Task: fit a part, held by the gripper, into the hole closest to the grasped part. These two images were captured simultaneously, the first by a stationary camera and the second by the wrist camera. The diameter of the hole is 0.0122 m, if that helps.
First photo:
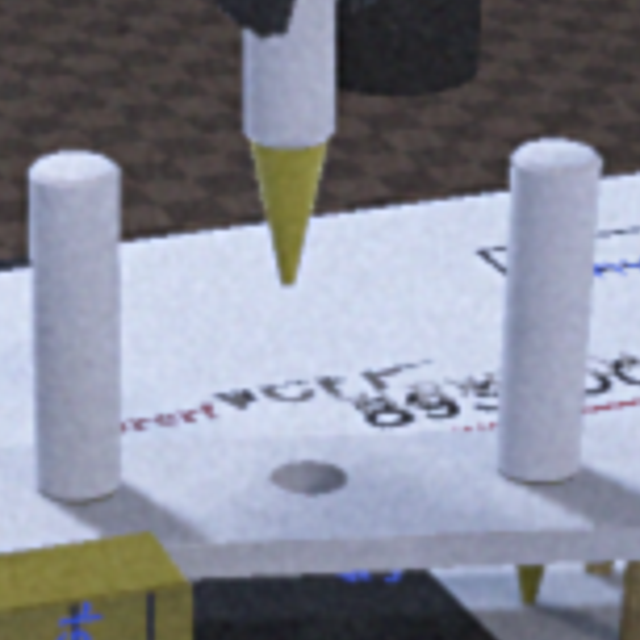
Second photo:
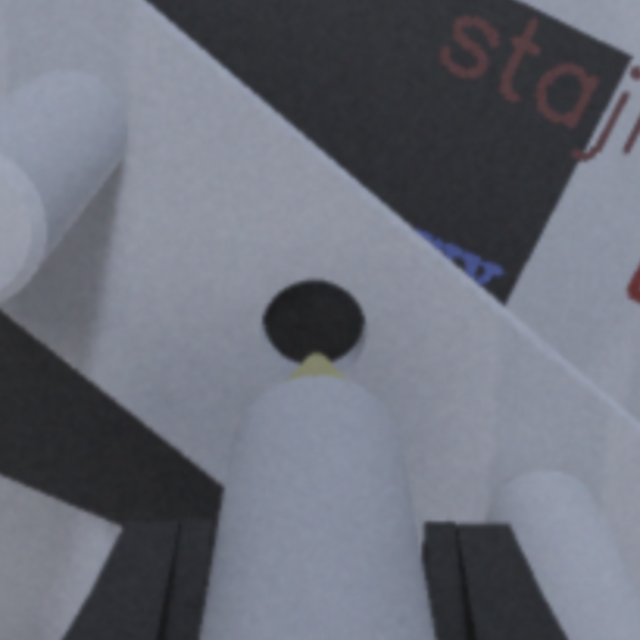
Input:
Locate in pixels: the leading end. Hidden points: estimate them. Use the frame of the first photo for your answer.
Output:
(287, 284)

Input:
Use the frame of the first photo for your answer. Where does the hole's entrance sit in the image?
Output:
(309, 477)

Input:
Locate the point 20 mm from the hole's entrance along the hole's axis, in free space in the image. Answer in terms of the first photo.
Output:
(312, 358)

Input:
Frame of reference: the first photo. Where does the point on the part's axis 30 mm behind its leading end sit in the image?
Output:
(289, 93)

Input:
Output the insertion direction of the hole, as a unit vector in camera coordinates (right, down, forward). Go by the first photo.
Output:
[-0.01, 0.89, 0.46]

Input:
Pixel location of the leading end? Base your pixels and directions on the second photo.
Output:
(316, 366)

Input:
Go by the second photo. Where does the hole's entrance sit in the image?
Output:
(313, 330)

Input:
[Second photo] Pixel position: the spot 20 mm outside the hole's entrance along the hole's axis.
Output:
(313, 387)

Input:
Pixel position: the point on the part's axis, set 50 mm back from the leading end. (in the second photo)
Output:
(317, 610)

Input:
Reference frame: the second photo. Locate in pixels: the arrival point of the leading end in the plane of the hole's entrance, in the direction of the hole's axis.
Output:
(316, 283)

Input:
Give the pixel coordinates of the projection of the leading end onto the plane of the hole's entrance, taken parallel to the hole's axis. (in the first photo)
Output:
(283, 466)

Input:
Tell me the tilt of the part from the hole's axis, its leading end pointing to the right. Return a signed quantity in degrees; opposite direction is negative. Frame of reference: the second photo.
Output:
0.0

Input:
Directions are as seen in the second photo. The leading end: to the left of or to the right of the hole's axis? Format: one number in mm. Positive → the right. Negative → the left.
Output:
0

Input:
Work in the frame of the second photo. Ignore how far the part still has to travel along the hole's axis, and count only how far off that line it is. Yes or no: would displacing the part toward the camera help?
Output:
No
